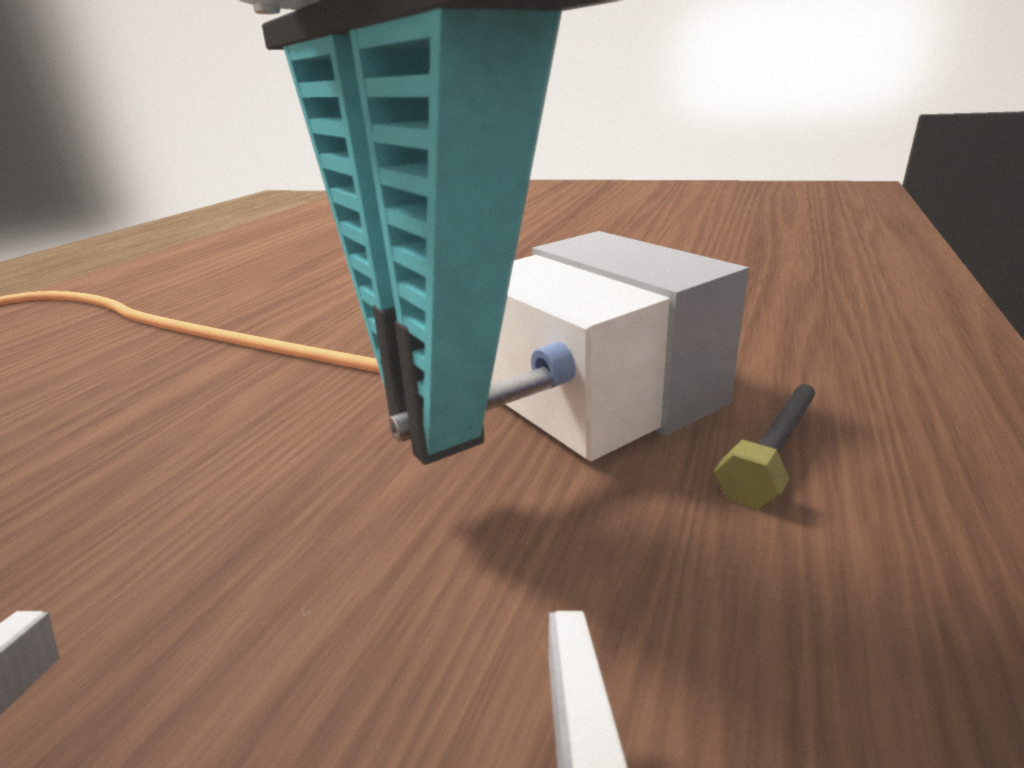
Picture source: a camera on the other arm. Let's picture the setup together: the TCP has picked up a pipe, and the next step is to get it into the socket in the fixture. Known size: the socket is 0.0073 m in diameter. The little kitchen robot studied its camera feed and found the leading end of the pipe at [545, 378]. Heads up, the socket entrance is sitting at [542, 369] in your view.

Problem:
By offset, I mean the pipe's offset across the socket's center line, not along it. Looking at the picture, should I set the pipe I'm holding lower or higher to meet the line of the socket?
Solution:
higher
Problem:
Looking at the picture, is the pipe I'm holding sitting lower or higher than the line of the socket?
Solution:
lower
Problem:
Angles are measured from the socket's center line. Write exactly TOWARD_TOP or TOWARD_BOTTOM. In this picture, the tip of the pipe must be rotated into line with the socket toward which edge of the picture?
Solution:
TOWARD_TOP
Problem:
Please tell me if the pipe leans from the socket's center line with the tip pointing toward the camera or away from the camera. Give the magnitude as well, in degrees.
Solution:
0°
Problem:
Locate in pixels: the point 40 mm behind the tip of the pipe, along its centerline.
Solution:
[421, 420]
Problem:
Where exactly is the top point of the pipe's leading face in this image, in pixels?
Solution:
[541, 367]
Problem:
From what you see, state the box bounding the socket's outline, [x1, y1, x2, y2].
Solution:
[535, 357, 550, 381]
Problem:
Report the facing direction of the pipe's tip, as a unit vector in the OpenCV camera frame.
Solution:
[0.83, -0.28, 0.47]
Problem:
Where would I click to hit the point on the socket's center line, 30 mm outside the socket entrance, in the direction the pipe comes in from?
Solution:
[453, 402]
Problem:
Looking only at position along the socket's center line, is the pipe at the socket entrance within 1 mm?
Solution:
yes
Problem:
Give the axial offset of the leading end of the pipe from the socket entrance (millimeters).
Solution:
0.3 mm
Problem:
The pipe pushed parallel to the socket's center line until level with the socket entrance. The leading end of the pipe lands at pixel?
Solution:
[546, 377]
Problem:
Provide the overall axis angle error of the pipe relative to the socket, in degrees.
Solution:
2°
